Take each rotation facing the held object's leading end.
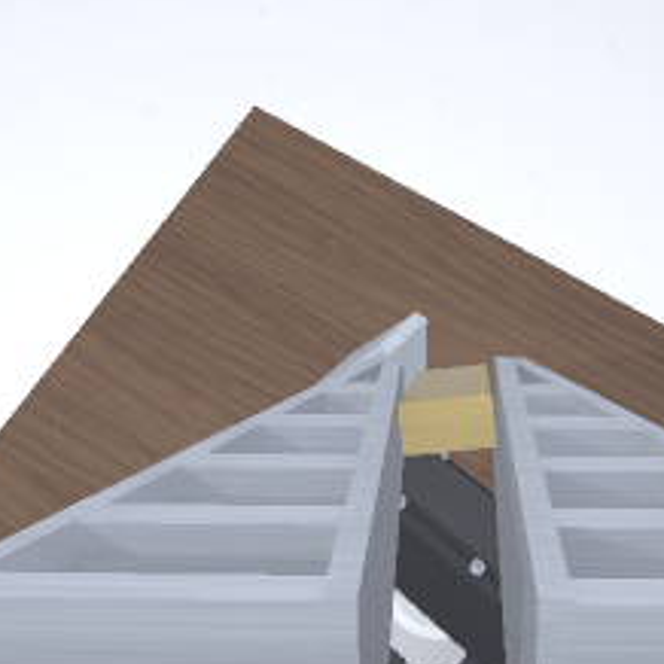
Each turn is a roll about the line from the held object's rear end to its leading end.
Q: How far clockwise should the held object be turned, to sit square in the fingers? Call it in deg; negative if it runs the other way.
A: -6
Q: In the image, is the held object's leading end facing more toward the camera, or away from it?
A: away
